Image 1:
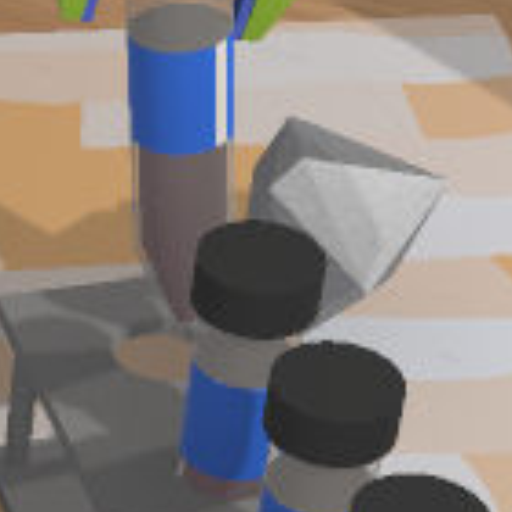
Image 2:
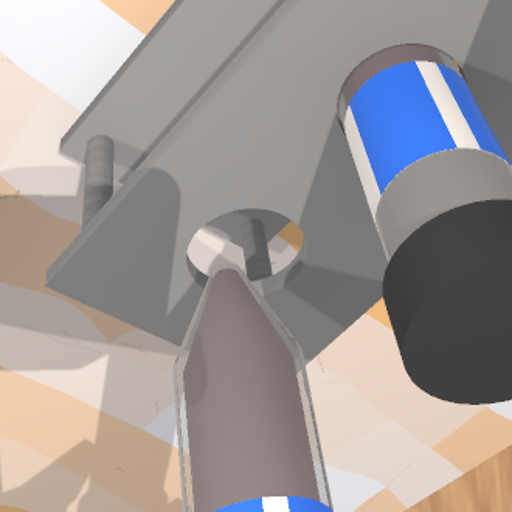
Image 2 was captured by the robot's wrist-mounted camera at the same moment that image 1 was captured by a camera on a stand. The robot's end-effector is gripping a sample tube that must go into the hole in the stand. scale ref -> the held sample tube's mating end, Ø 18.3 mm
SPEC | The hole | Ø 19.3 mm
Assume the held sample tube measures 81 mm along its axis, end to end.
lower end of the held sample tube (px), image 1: (185, 320)
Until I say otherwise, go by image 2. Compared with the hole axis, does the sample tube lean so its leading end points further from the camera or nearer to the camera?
nearer
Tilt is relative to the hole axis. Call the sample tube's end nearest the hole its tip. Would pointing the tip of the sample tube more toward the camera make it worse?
Yes
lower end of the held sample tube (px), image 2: (225, 272)
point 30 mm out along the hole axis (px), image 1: (181, 214)
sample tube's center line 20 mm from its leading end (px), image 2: (241, 387)
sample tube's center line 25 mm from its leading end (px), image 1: (183, 202)
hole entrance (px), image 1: (163, 349)
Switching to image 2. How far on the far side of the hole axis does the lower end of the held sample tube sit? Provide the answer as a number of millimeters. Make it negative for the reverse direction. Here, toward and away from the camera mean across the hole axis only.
-2.1
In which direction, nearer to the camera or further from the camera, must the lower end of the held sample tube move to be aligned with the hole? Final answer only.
further
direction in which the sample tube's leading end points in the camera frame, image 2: [-0.15, -0.69, 0.71]
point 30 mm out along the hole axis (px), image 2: (270, 409)
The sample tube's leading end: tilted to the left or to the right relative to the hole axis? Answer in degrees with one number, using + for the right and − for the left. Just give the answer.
0
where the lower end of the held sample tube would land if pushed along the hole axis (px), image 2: (223, 248)
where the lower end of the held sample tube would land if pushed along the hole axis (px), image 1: (182, 343)
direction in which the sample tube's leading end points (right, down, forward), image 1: [0.11, 0.78, 0.61]
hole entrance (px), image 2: (247, 255)
